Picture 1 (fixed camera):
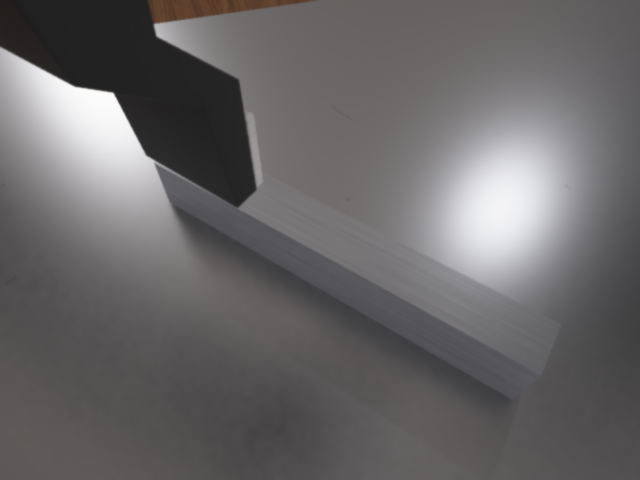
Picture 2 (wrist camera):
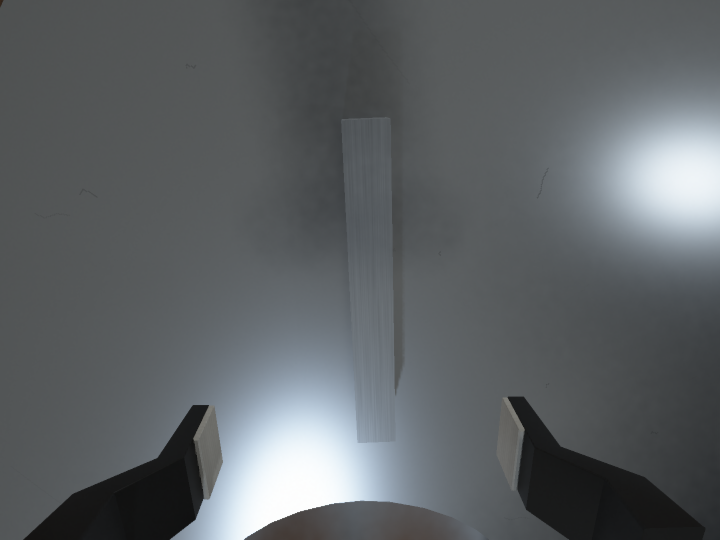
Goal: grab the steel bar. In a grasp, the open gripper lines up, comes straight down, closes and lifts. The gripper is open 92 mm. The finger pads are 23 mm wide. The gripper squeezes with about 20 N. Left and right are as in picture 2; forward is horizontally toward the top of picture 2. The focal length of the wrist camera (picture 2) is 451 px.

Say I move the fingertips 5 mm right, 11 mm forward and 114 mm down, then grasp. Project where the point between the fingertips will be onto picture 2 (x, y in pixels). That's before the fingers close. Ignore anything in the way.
[365, 276]

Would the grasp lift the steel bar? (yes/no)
yes
